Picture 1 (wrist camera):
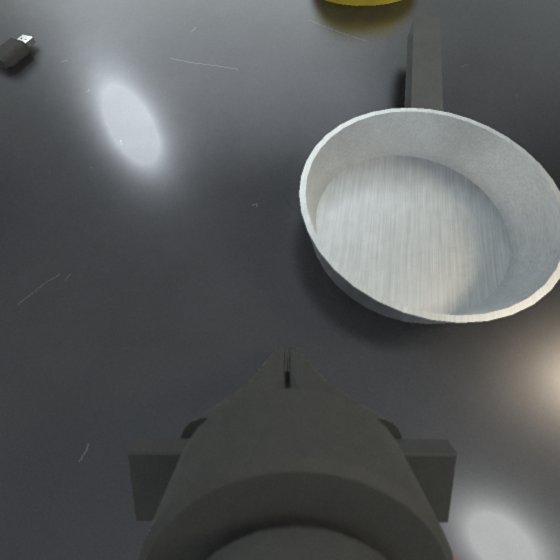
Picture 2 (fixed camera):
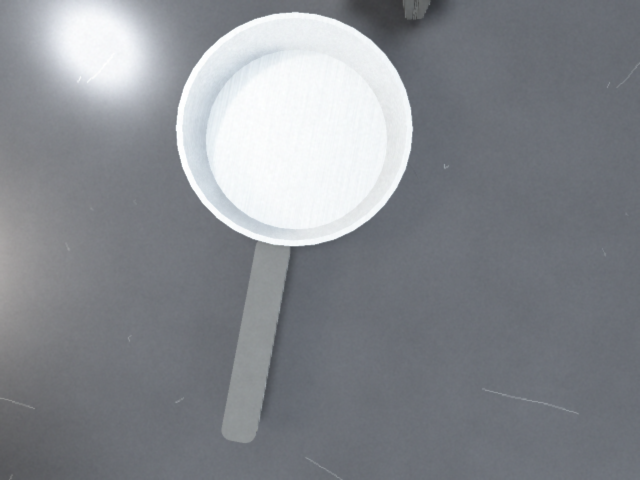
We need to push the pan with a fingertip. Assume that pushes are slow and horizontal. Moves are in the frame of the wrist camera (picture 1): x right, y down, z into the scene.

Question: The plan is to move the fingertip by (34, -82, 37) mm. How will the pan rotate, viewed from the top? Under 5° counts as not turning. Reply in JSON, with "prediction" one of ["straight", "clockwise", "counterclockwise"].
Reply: {"prediction": "clockwise"}

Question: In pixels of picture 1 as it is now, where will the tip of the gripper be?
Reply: (335, 217)

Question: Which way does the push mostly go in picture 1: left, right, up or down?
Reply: up

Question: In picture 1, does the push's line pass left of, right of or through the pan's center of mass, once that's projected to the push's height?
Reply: Left of it
